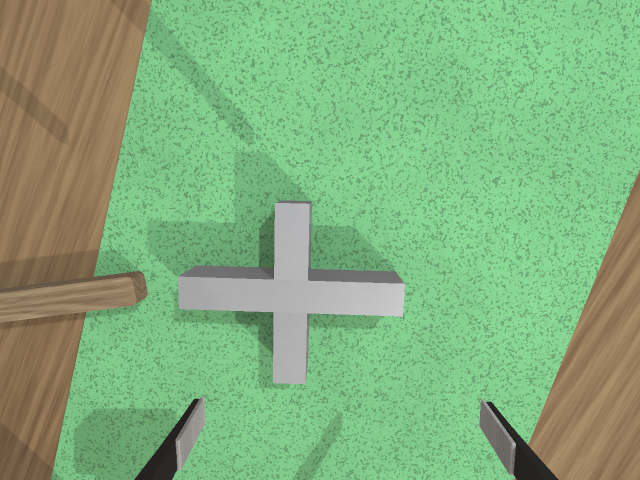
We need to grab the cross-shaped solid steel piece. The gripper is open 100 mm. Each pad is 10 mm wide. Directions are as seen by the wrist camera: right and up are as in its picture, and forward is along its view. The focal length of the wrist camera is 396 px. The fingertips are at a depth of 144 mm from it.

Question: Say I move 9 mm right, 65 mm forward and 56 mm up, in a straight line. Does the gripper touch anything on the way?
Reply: No.

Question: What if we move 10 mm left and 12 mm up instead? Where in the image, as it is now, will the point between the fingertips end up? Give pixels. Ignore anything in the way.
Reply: [312, 379]

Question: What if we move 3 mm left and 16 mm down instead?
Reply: [333, 454]

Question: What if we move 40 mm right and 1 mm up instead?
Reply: [452, 407]

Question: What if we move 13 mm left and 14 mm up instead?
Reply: [306, 373]

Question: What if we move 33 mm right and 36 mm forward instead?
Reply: [409, 377]

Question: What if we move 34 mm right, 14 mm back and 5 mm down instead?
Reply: [447, 445]

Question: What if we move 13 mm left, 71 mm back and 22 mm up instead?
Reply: [290, 456]

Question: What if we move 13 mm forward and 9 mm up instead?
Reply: [339, 373]
